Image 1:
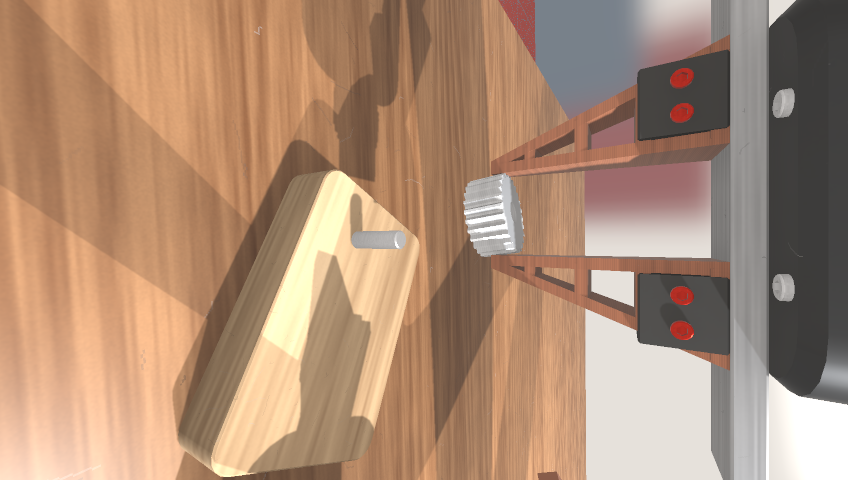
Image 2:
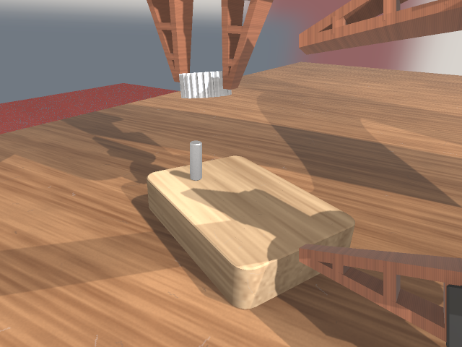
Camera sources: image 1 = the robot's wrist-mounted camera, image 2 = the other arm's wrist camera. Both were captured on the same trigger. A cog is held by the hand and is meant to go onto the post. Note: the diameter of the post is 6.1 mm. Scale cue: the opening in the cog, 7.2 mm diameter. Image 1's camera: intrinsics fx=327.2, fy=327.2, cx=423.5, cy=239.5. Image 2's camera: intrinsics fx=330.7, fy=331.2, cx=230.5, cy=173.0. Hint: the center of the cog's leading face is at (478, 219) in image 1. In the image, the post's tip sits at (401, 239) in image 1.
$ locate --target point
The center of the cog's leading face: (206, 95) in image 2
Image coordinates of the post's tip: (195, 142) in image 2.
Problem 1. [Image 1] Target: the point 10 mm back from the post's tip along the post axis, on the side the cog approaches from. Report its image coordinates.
(427, 239)
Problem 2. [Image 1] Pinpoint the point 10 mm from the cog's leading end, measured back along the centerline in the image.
(507, 213)
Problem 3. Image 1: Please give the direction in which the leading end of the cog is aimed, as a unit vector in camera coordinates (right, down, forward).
[-0.86, 0.15, 0.48]
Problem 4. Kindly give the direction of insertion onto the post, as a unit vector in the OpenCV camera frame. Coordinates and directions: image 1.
[-0.85, 0.00, 0.53]
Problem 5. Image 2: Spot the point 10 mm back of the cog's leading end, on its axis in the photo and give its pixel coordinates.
(204, 76)
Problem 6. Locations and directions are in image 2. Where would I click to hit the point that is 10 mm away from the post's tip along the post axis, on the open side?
(195, 122)
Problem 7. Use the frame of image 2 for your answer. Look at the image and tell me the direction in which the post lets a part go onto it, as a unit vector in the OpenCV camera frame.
[-0.04, 0.91, 0.41]
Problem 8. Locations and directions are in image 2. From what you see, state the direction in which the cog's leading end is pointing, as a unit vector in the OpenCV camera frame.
[0.06, 0.95, 0.30]
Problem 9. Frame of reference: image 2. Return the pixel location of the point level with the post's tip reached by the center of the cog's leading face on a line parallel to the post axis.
(206, 130)
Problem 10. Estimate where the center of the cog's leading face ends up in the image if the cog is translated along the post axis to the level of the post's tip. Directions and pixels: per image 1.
(431, 220)
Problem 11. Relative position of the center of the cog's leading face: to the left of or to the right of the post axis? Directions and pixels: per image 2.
right
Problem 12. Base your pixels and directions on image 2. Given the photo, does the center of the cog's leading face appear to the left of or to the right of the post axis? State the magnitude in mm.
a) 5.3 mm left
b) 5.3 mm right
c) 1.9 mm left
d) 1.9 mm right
b
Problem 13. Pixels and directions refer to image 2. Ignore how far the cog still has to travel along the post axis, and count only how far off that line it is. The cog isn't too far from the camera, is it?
Yes, it is.
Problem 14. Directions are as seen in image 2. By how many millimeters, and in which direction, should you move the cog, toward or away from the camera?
20.0 mm toward the camera
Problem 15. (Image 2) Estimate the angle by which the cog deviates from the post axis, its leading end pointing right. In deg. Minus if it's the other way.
5
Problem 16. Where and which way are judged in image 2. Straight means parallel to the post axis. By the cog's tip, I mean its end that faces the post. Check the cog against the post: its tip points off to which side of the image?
Right
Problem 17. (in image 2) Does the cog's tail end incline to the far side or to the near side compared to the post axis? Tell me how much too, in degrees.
far side, 7°
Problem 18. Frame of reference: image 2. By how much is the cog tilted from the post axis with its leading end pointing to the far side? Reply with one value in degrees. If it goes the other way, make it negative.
-7
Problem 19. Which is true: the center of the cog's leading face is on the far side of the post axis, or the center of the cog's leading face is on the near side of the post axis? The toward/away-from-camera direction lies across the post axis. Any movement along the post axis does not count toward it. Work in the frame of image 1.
far side
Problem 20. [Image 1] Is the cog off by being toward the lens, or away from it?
Away from the lens, 19.6 mm.
